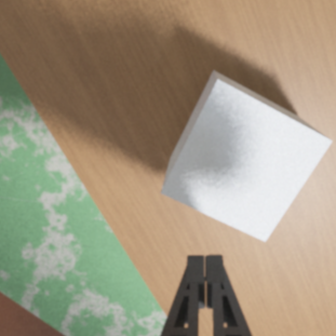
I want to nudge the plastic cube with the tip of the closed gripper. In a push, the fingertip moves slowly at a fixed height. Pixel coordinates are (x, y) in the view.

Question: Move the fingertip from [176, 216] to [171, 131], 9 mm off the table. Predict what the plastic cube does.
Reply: It slides, and turns clockwise by about 35° (seen from above).
